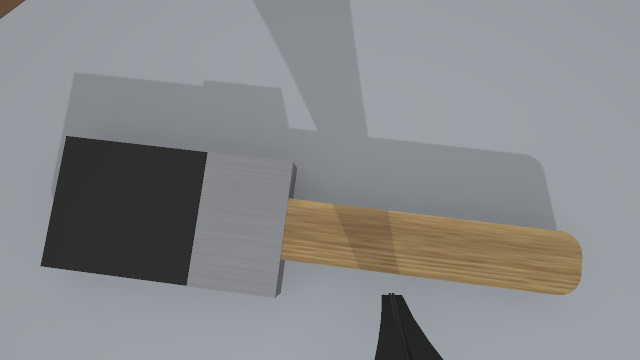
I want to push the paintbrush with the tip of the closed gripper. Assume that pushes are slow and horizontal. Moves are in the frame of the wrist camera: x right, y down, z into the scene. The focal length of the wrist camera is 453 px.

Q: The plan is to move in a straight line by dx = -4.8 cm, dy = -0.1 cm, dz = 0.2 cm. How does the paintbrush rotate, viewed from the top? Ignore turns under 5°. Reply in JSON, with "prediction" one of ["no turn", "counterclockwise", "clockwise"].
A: {"prediction": "clockwise"}
